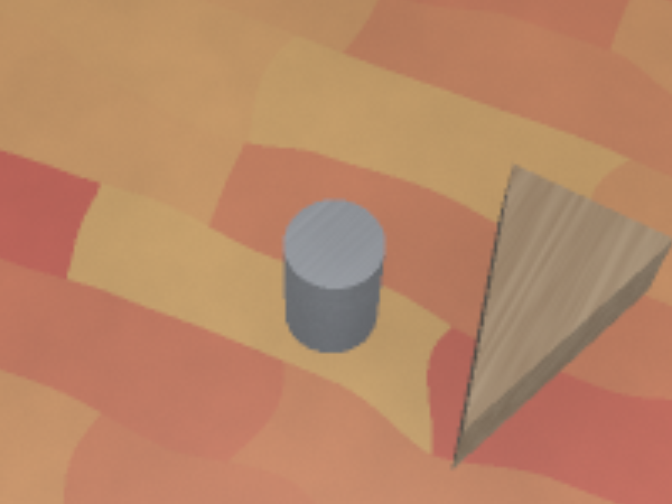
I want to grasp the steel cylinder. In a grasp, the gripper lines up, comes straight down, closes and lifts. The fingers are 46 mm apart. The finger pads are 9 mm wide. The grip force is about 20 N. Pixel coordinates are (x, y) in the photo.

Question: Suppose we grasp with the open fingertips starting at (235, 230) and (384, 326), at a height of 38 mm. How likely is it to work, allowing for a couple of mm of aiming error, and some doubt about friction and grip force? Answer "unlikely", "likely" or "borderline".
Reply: unlikely
